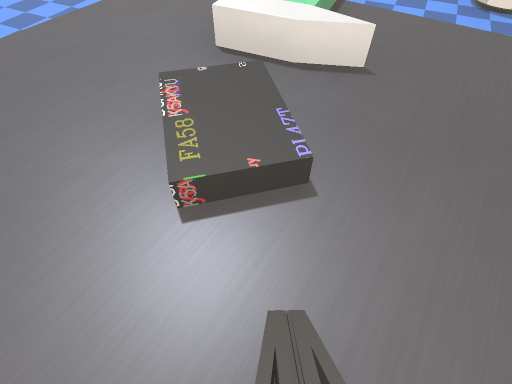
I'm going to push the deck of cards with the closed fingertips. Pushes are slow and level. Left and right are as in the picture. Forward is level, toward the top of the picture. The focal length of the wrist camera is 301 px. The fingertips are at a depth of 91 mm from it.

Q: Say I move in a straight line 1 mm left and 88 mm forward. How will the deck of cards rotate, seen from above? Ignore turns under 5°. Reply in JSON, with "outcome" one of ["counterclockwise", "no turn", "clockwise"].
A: {"outcome": "counterclockwise"}

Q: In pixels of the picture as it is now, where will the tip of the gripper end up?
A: [271, 133]

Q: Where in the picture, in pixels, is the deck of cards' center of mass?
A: [226, 122]

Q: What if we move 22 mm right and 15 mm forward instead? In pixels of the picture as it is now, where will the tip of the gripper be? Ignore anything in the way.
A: [349, 276]
